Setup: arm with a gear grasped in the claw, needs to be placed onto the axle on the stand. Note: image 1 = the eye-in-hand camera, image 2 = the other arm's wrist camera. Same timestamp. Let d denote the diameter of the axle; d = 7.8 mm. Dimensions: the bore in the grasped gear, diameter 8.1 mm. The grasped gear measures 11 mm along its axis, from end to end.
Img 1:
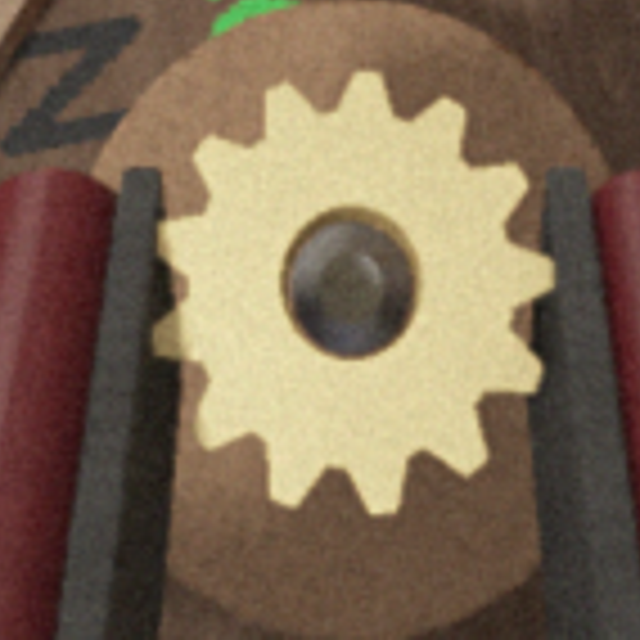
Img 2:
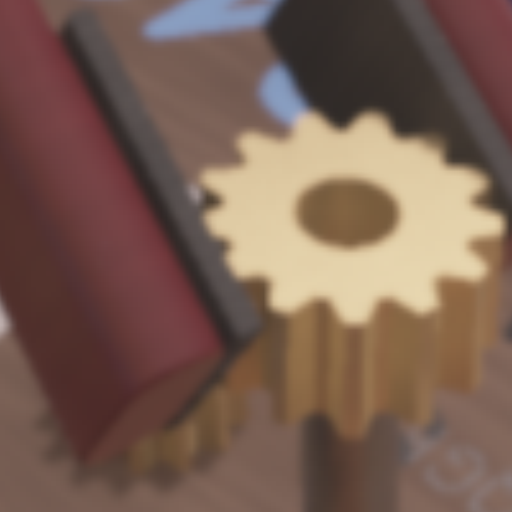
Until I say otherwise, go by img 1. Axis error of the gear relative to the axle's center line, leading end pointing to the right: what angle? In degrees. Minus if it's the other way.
1

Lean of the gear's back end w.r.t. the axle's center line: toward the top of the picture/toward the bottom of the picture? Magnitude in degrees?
3° up

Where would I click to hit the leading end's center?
(351, 289)

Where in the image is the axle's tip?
(351, 287)

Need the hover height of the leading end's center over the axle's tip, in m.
0.002

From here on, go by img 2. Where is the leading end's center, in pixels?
(345, 326)

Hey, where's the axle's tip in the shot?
(346, 343)

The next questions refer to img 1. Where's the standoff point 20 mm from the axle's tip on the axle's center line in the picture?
(354, 290)

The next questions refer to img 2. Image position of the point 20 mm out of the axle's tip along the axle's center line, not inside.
(340, 136)

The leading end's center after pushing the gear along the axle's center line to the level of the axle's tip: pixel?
(345, 342)

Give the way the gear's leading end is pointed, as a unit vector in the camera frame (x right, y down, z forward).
[0.04, 0.85, 0.52]

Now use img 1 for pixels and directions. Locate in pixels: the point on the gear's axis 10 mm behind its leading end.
(351, 282)

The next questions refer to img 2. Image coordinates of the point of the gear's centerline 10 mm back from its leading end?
(347, 227)

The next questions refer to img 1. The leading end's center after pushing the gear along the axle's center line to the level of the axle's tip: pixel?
(351, 289)
